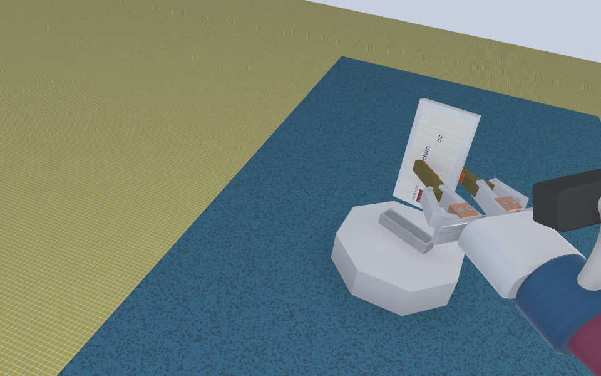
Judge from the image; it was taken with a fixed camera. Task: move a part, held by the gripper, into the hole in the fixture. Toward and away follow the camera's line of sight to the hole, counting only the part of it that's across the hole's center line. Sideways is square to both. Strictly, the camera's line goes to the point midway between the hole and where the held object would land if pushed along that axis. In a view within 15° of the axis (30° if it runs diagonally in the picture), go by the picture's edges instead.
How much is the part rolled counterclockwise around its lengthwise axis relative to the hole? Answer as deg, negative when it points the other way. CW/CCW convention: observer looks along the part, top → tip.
8

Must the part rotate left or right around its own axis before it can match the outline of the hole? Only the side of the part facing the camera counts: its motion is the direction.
Left

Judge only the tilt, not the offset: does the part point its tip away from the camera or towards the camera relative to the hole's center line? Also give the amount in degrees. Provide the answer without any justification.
Towards, 11°

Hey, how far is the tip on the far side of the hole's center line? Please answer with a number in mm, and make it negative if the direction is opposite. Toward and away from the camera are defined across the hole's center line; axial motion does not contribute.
-3

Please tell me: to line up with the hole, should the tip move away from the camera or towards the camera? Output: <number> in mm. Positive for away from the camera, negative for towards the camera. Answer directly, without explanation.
3

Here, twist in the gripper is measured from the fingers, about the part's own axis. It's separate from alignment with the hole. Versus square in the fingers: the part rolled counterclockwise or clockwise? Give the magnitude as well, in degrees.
Counterclockwise, 32°

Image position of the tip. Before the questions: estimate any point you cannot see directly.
(419, 205)

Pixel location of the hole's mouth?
(407, 225)

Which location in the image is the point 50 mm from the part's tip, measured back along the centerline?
(434, 157)

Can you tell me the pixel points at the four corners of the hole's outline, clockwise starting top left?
(383, 213), (390, 209), (433, 238), (426, 243)

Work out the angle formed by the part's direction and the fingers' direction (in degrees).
99°

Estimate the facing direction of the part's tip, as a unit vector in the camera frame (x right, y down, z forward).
[-0.16, 0.89, 0.42]

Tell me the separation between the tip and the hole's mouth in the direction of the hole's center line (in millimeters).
30 mm

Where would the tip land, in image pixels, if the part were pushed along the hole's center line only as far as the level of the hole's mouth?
(411, 228)
